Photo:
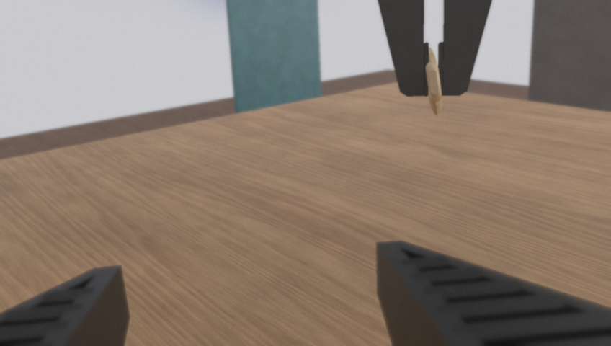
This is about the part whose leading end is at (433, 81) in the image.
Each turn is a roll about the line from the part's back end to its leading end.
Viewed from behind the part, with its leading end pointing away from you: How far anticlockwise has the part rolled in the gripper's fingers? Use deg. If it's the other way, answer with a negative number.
-8.3
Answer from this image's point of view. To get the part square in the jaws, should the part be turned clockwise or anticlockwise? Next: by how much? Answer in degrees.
clockwise, 8.3°
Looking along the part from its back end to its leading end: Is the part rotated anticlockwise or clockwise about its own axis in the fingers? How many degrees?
clockwise, 8.3°
